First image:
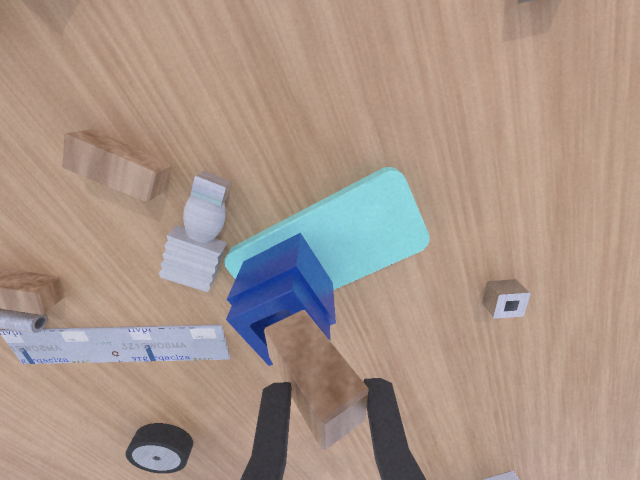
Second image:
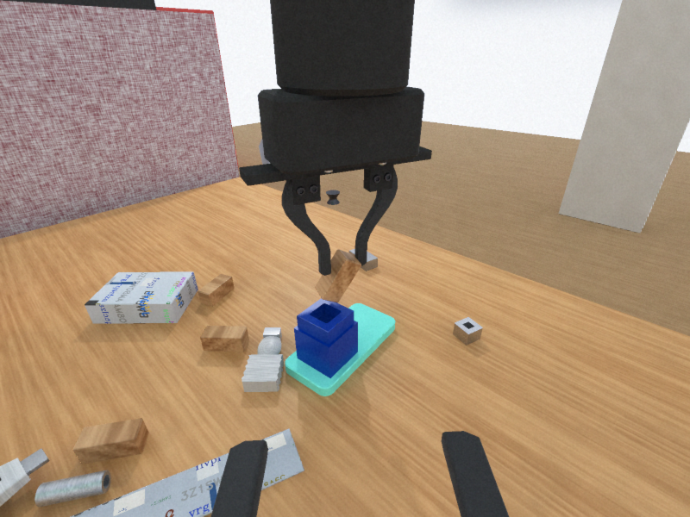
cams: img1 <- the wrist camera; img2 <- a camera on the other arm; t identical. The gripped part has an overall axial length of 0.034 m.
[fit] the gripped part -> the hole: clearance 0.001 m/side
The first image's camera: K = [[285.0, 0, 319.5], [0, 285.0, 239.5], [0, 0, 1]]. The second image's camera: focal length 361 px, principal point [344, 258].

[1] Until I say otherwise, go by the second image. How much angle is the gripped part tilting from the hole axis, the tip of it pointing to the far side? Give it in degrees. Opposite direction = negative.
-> -8
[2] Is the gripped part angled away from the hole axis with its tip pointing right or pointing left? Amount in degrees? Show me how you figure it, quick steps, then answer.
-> Tip at [325, 295]
30 mm back along its center line: [346, 261]
If it were straight, that would be at [324, 259]
The difference has a component of 22.7 px right
At about 1.45 px/mm, that's 22.7 / 1.45 = 15.7 mm
Its back end leans asin(15.7 / 30) = 32° that way, so its tip points left
So: 32 deg left
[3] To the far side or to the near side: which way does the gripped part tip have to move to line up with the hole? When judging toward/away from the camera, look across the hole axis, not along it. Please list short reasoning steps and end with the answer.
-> The second image: tip at [325, 295], hole at [325, 312]
The first image: tip at [285, 332], hole at [279, 331]
Let g be the gap along the axis, d the offset away from the second image's camera, and s the offset to the right in the second image
s ≈ 0.9 mm
In the second image it looks 12.3 mm out along the axis: 0.79 g + 0.62 d = 12.3
In the first image it looks -0.2 mm out along the axis: 0.71 g - 0.69 d + 0.1 s = -0.2
Solving: g = 8.4 mm, d = 9.1 mm
So: near side
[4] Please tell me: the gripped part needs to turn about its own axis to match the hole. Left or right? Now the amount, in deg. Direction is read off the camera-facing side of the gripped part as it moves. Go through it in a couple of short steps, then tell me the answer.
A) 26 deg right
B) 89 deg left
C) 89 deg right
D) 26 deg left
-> Across its tip, its midline runs from [318, 293] to [333, 297]
Matched to the hole, that would run from [320, 296] to [330, 294]
So it's rolled about 26° left
So: A
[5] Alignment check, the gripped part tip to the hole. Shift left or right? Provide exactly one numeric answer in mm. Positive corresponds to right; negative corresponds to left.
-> -0.9
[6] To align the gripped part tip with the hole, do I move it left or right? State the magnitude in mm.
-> 0.9 mm left
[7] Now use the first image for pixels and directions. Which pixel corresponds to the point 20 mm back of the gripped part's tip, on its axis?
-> [316, 377]
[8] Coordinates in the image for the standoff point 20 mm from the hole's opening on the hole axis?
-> [271, 378]
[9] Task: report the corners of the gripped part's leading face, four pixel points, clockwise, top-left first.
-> [265, 327], [301, 310], [303, 336], [270, 353]
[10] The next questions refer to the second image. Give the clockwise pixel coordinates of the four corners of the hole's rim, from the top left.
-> [308, 314], [324, 302], [342, 311], [326, 323]
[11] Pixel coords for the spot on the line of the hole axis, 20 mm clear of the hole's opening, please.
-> [324, 289]
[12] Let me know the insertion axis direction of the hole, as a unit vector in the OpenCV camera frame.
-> [0.01, 0.87, 0.49]
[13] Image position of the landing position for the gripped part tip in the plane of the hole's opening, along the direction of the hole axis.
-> [326, 305]
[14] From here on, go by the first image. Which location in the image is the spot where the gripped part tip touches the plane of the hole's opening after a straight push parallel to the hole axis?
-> [288, 314]
